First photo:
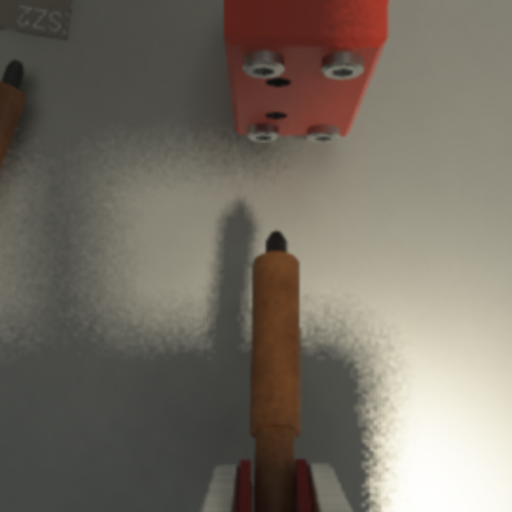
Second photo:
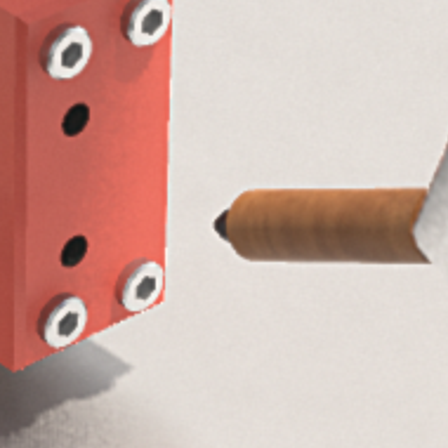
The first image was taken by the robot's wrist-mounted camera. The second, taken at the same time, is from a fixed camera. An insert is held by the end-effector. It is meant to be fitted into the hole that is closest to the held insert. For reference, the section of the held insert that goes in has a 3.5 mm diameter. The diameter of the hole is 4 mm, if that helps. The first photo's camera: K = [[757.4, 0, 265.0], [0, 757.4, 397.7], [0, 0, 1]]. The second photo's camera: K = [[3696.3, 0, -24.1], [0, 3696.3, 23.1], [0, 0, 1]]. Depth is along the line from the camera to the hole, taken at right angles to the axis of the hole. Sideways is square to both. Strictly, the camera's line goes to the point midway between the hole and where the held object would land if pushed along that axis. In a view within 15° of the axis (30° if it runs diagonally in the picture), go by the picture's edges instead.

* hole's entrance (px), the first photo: [278, 82]
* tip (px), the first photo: [276, 234]
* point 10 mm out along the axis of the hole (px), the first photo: [277, 147]
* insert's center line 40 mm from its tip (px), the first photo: [274, 473]
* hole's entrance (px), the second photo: [75, 119]
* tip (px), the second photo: [220, 225]
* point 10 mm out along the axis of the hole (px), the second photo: [137, 157]
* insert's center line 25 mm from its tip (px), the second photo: [378, 225]
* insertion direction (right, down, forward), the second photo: [-0.63, -0.38, 0.68]
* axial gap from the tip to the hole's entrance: 23 mm
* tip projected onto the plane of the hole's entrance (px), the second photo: [76, 136]
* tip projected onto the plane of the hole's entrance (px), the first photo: [278, 87]

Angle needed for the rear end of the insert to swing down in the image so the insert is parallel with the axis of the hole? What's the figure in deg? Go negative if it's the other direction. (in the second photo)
19

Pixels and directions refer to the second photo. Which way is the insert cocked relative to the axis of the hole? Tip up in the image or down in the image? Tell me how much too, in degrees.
down, 19°

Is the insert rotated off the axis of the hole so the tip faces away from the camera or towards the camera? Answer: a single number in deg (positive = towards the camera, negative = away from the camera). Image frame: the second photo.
-18

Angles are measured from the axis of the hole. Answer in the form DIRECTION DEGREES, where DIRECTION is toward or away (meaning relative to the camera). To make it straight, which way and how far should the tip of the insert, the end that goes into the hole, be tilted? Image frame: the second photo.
toward 18

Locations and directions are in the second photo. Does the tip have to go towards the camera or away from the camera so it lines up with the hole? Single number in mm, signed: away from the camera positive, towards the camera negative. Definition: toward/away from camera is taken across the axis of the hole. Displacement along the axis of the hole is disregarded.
-1

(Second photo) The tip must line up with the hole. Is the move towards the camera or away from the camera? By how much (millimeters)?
towards, 1 mm
